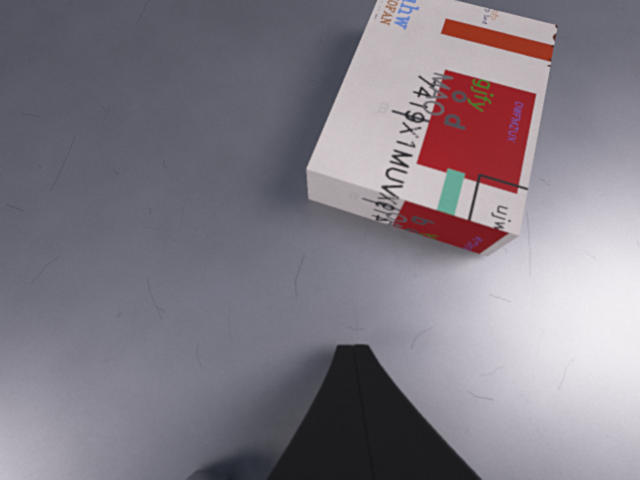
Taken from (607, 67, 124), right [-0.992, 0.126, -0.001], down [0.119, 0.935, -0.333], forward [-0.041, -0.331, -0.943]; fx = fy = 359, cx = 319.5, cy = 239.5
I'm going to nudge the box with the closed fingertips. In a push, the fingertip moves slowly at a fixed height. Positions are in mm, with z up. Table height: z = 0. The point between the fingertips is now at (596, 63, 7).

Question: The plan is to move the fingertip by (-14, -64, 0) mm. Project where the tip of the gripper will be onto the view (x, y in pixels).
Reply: (363, 167)

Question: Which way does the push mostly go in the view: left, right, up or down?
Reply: up

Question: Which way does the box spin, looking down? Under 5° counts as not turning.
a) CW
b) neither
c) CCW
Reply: a
